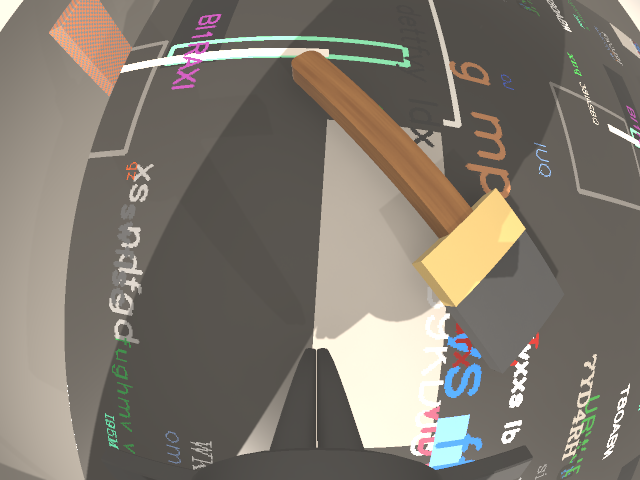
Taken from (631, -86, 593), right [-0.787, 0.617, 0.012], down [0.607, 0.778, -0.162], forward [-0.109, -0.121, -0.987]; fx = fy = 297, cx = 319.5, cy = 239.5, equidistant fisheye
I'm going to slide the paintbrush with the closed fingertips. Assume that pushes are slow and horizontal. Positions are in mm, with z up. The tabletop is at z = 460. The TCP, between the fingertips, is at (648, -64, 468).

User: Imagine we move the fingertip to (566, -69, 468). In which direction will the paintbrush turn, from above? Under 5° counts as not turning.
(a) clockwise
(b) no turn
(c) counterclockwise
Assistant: b
